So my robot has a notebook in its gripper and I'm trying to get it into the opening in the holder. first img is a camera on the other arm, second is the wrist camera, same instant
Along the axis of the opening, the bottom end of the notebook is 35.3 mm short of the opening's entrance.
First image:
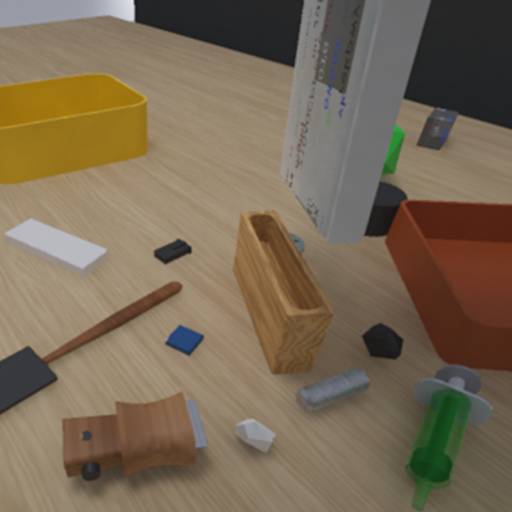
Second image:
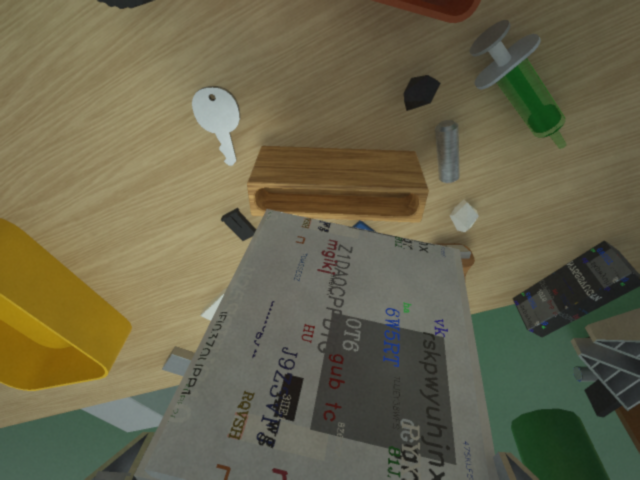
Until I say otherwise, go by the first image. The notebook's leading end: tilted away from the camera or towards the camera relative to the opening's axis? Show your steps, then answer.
Leading end at (313, 201)
50 mm back along its center line: (337, 76)
If it were straight, that would be at (346, 79)
The difference has a component of 4.0 px away from the camera
At about 0.7 px/mm, that's 4.0 / 0.7 = 5.7 mm
Its tail end leans asin(5.7 / 50) = 7° that way, so its leading end points towards the camera
=> Towards
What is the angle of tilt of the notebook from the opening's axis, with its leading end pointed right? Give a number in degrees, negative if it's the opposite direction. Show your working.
Leading end at (313, 201)
50 mm back along its center line: (337, 76)
If it were straight, that would be at (346, 79)
The difference has a component of 8.6 px left
At about 2.73 px/mm, that's 8.6 / 2.73 = 3.2 mm
Its tail end leans asin(3.2 / 50) = 4° that way, so its leading end points right
=> 4
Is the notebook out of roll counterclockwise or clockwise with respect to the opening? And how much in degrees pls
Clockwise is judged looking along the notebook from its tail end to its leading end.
6° clockwise
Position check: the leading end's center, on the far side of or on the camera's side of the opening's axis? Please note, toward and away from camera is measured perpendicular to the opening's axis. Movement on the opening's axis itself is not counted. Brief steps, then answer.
The first image: leading end at (313, 201), opening at (281, 254)
The second image: leading end at (357, 239), opening at (336, 203)
Let g be the gap along the axis, d the offset away from the first image's camera, and s the offset to the right in the first image
s ≈ 8.8 mm
In the first image it looks 25.9 mm out along the axis: 0.84 g + 0.54 d - 0.01 s = 25.9
In the second image it looks 10.0 mm across the axis (right is positive): -0.89 d + 0.45 s = 10.0
Solving: g = 35.3 mm, d = -6.8 mm
=> Camera's side
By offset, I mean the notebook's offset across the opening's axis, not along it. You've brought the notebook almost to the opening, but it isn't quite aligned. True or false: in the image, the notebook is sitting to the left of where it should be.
False
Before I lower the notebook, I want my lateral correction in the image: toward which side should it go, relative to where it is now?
The left.
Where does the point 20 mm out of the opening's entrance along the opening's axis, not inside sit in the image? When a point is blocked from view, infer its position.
(289, 221)
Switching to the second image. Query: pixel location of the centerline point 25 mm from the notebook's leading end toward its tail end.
(351, 279)
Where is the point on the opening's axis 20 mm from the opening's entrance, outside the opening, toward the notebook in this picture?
(335, 226)
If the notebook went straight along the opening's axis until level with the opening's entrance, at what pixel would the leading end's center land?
(355, 196)
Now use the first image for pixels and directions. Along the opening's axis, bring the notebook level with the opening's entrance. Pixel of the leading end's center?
(296, 264)
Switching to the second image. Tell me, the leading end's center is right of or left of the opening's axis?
Right
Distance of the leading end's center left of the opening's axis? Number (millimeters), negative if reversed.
-10.2
